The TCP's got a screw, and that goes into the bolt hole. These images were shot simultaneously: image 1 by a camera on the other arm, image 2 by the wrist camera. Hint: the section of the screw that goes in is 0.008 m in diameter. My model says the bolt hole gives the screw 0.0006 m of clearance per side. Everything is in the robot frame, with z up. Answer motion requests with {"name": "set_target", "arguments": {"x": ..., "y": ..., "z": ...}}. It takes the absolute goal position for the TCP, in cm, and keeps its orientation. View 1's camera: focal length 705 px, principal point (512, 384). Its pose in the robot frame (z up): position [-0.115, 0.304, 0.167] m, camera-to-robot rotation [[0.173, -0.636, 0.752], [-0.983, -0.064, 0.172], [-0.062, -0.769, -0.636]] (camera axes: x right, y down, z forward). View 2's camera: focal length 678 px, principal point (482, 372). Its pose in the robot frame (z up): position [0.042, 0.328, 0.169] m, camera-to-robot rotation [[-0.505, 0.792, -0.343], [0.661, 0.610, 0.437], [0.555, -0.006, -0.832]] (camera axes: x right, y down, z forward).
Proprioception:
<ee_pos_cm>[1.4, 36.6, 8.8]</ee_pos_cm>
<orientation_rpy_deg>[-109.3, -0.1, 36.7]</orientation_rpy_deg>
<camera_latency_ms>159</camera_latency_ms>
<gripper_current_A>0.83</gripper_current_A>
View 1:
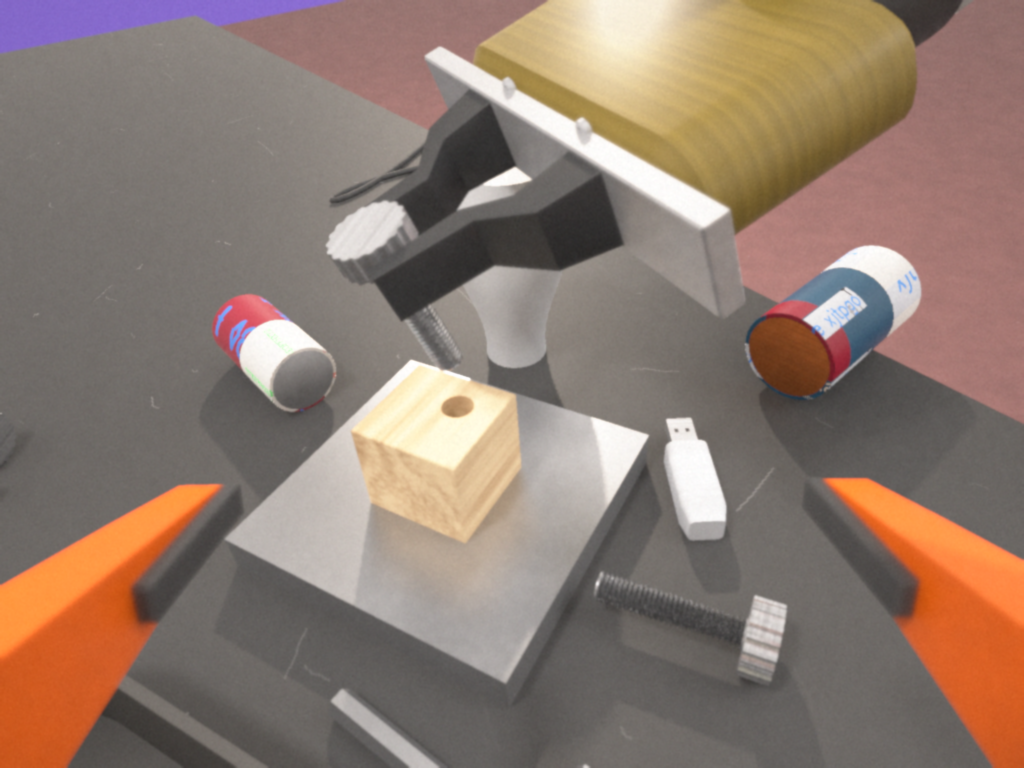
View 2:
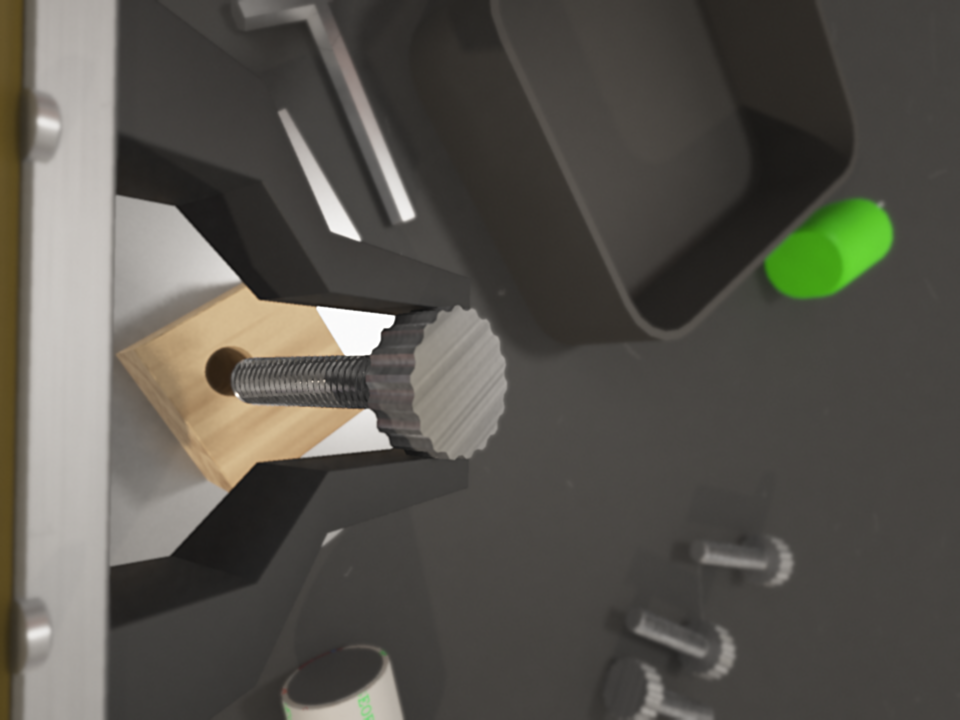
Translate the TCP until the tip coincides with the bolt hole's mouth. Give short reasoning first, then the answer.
Now at [1.4, 36.6, 8.8]
Move by [-0.2, -0.1, -1.5]
x: 1.4 - 0.2 = 1.2
y: 36.6 - 0.1 = 36.5
z: 8.8 - 1.5 = 7.3
=> {"name": "set_target", "arguments": {"x": 1.2, "y": 36.5, "z": 7.3}}
